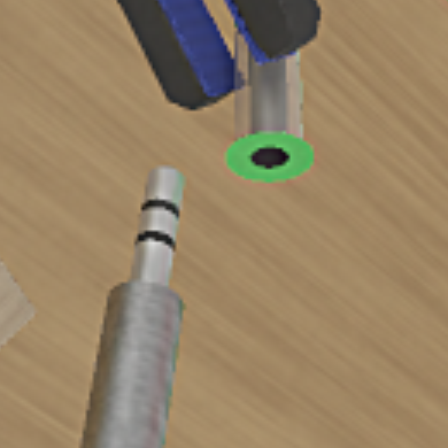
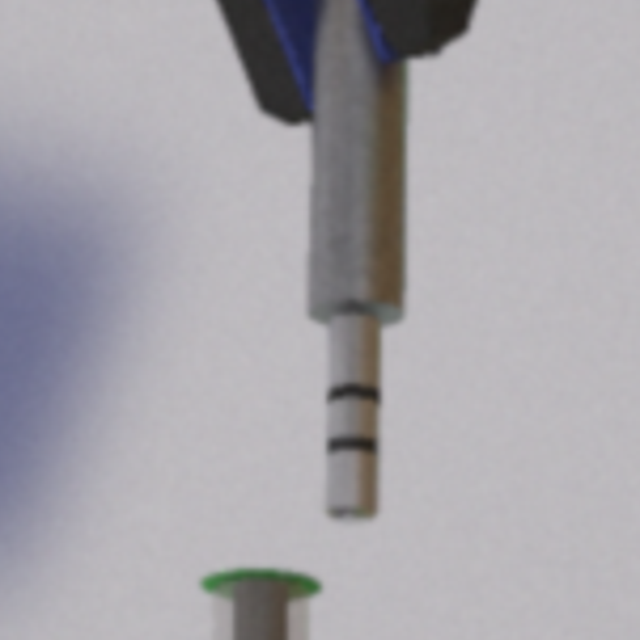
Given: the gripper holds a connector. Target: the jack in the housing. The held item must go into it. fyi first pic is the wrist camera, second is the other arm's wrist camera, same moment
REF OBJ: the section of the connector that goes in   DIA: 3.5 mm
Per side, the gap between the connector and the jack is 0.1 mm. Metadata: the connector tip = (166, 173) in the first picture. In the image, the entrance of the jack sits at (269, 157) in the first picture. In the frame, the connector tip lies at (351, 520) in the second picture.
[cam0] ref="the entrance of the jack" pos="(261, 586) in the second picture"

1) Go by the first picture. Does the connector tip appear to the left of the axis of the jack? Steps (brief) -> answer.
Leading end at (166, 173), jack at (269, 157)
Gap along the axis ≈ 2.4 mm
Pushed straight in, it lands at (167, 152)
Its miss has a component of 102.4 px left
Scale that way ≈ 10.66 px/mm
Offset = 102.4 / 10.66 = 9.6 mm
So: Yes

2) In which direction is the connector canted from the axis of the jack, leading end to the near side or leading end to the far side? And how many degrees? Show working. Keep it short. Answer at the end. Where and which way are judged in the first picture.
Leading end at (166, 173)
20 mm back along its center line: (135, 363)
If it were straight, that would be at (160, 372)
The difference has a component of 7.5 px to the near side
At about 5.2 px/mm, that's 7.5 / 5.2 = 1.4 mm
Its back end leans asin(1.4 / 20) = 4° that way, so its leading end points to the far side
So: Far side, 4 degrees

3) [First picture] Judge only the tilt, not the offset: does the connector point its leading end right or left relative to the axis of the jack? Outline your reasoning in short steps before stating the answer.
Leading end at (166, 173)
20 mm back along its center line: (135, 363)
If it were straight, that would be at (160, 372)
The difference has a component of 24.4 px left
At about 11.87 px/mm, that's 24.4 / 11.87 = 2.1 mm
Its back end leans asin(2.1 / 20) = 6° that way, so its leading end points right
So: Right
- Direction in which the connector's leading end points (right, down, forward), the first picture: [0.13, -0.76, 0.64]
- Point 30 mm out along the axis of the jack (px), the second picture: (271, 200)
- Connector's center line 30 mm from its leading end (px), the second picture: (360, 99)
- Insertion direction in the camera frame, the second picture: [-0.02, 0.90, -0.44]
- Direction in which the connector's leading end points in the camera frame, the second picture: [-0.03, 0.95, -0.33]
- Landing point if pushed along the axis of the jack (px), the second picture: (351, 555)
